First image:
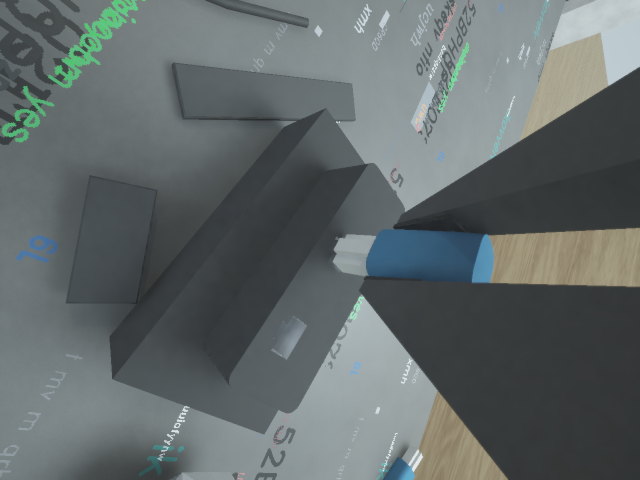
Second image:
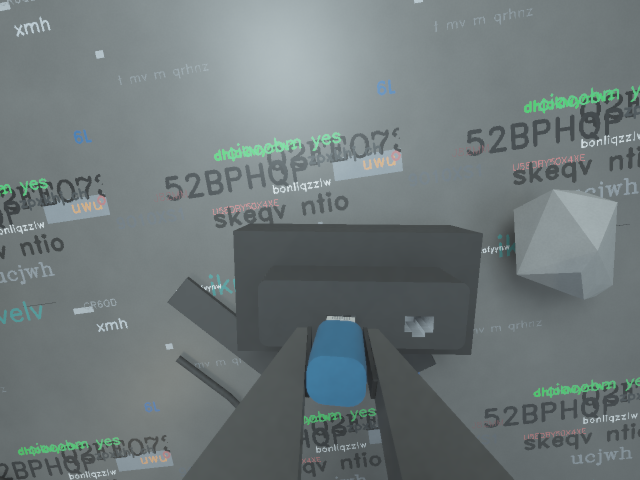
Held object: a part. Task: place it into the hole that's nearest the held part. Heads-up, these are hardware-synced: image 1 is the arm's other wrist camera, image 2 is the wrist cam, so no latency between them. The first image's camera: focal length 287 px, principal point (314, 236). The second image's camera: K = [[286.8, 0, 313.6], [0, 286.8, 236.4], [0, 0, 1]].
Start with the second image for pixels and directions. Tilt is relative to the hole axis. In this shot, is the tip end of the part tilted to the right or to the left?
It's tilted to the right.
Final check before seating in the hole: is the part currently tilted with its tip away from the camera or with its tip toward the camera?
It is tilted with its tip 6° away from the camera.
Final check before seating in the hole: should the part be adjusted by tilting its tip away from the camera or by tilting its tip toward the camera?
It should be adjusted by tilting its tip 6° toward the camera.
